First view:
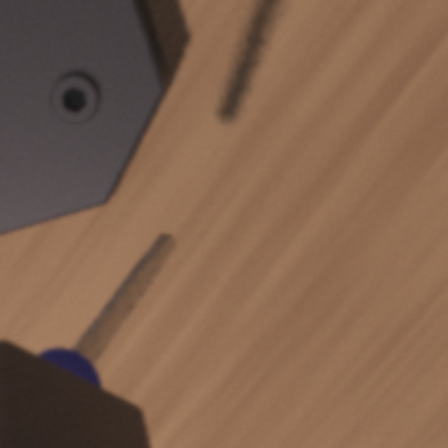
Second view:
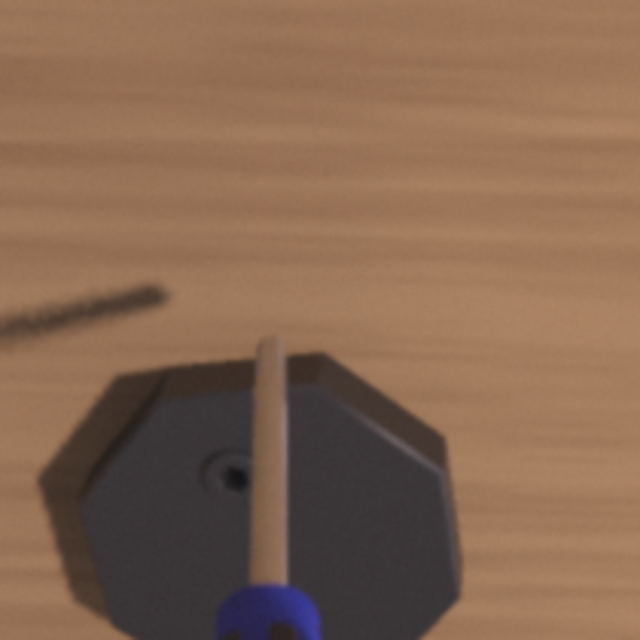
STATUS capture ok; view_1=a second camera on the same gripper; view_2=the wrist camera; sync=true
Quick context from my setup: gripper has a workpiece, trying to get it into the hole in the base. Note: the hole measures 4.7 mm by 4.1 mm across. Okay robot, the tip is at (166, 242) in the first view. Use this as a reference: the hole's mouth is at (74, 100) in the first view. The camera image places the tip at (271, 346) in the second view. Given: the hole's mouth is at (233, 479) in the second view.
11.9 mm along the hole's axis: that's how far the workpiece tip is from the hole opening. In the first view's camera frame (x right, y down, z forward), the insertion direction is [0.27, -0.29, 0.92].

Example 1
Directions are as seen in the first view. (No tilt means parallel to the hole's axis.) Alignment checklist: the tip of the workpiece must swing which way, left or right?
left
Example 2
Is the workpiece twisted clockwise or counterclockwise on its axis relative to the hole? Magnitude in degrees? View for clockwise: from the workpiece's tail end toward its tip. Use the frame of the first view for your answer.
Unclear from this view: somewhere between 8° counterclockwise and 36° counterclockwise. A closer look or another angle would help.
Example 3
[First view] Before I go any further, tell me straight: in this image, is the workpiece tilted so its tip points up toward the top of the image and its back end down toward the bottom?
Yes
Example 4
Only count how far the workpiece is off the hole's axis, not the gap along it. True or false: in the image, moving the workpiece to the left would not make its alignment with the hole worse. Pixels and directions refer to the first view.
True
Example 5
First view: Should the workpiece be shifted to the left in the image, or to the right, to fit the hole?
It should be shifted to the left.
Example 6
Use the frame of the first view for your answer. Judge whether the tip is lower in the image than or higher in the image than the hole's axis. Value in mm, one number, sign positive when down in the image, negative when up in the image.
22.6
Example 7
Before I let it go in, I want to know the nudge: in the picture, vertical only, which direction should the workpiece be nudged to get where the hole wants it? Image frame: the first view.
Up
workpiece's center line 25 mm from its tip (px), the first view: (131, 290)
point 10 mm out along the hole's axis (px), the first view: (62, 108)
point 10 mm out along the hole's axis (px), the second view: (223, 514)
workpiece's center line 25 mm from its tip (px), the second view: (269, 440)
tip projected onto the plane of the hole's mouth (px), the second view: (281, 309)
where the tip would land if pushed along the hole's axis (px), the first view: (175, 227)
